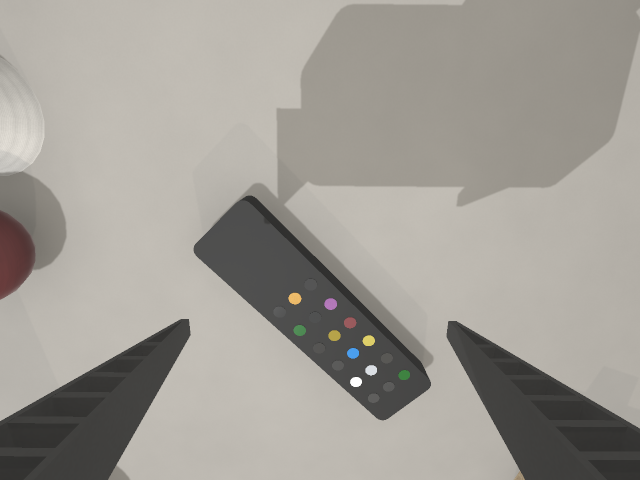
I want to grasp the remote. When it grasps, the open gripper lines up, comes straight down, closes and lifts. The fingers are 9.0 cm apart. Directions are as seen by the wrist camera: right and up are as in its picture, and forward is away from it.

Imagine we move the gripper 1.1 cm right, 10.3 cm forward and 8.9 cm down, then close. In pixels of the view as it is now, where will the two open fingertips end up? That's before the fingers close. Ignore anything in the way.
(268, 418) and (402, 418)

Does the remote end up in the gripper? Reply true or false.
false
